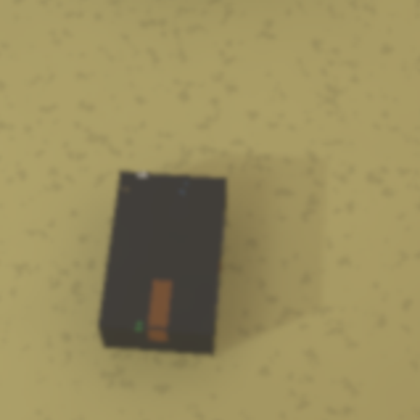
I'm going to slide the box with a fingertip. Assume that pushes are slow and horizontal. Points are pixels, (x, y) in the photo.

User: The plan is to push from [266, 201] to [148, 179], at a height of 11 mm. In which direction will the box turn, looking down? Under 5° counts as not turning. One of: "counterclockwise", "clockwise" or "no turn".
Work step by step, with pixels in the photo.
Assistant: In the photo, it goes mostly left.
The center of mass is at [165, 261].
The push's line passes above the center of mass.
Pushing left, above the center of mass, turns it counterclockwise.
Answer: counterclockwise
